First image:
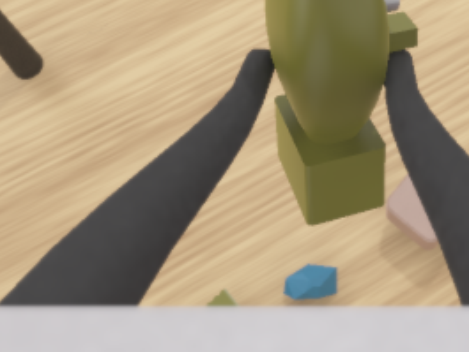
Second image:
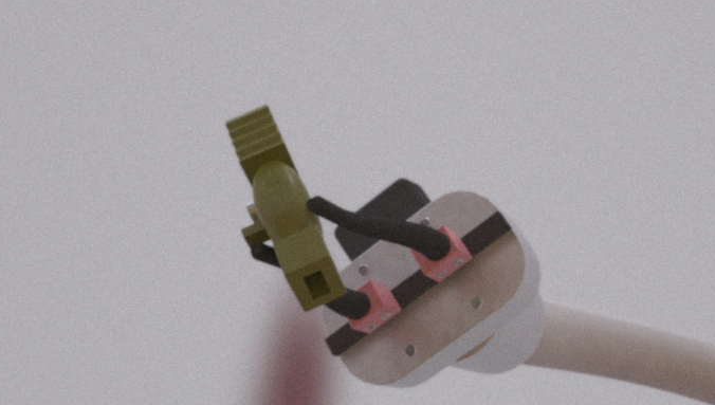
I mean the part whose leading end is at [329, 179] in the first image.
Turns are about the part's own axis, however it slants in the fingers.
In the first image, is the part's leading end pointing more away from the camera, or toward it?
away
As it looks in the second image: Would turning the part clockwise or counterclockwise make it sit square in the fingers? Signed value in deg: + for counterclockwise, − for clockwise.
20.7
